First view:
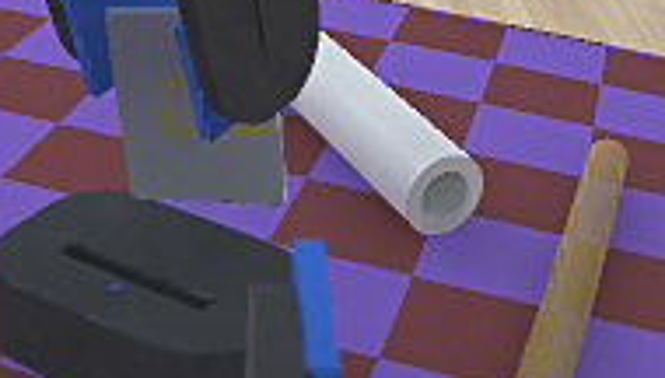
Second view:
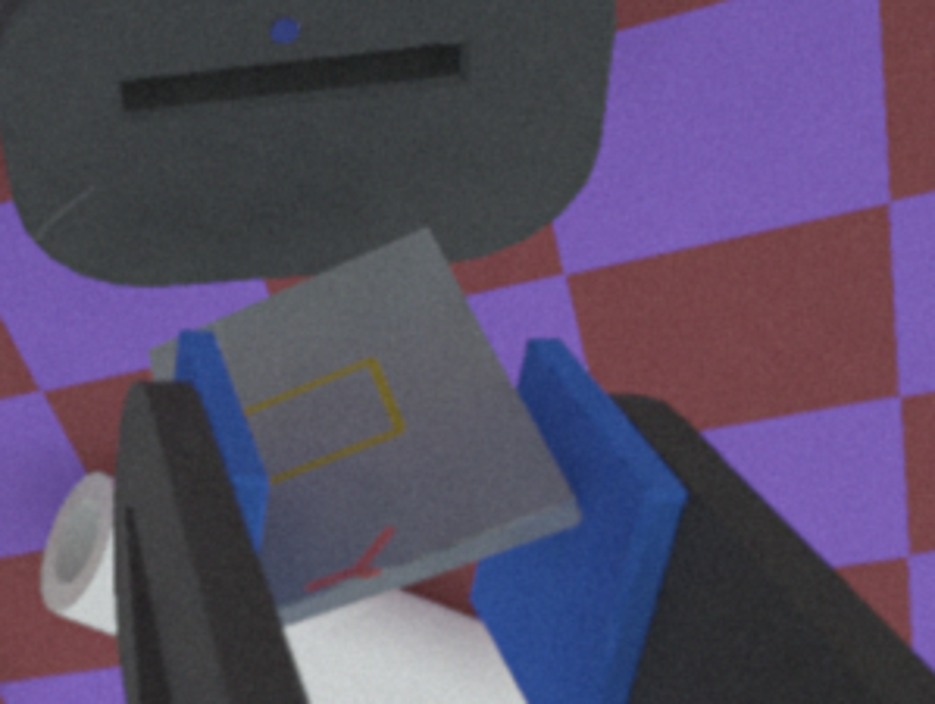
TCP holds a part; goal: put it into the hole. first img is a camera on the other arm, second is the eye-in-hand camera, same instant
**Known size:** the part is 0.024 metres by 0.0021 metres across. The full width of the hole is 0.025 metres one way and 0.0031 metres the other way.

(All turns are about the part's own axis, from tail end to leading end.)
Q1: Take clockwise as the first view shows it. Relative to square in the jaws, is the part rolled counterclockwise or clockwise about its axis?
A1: Counterclockwise

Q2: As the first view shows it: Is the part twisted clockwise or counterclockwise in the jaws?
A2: Counterclockwise

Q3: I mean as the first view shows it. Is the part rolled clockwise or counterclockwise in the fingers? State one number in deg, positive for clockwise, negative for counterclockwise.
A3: -32
